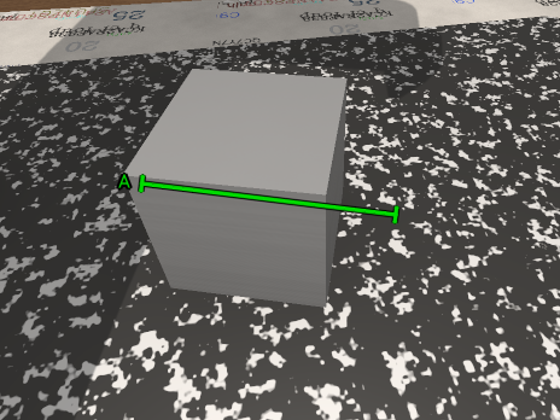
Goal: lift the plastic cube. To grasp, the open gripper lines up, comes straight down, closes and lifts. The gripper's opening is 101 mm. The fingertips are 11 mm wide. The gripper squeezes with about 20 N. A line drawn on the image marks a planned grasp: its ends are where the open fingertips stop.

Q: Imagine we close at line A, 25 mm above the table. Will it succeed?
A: Yes
